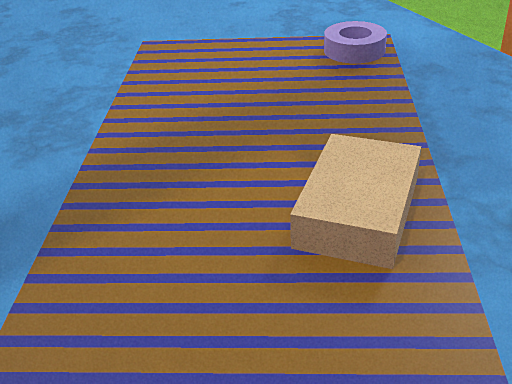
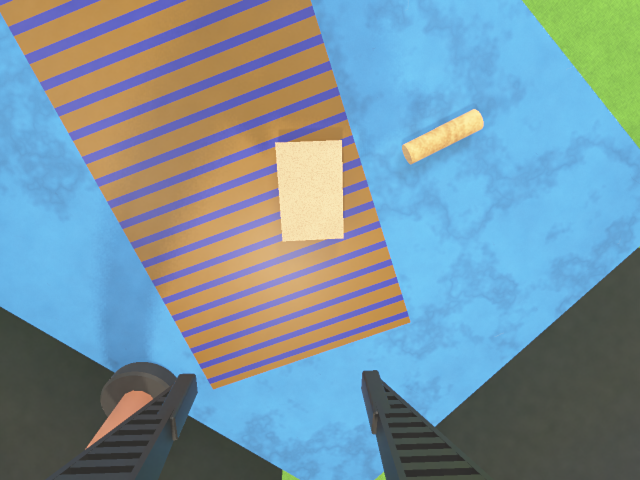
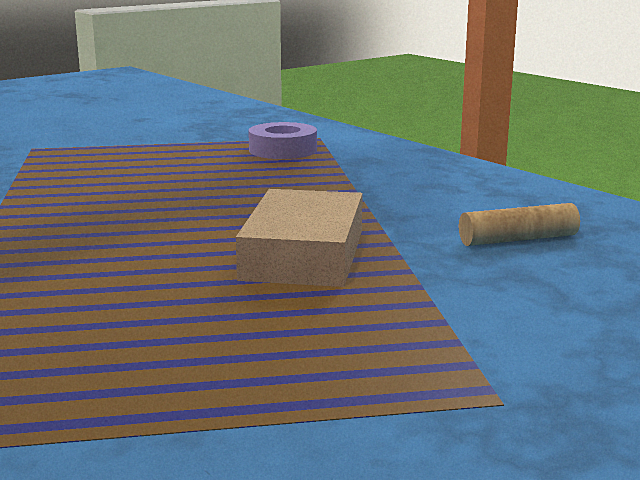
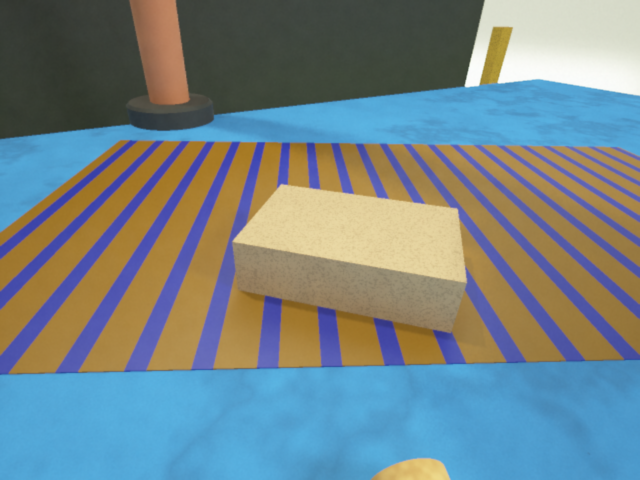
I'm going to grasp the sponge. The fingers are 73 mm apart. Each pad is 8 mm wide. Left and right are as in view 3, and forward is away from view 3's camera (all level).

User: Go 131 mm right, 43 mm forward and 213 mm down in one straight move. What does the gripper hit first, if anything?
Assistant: Nothing
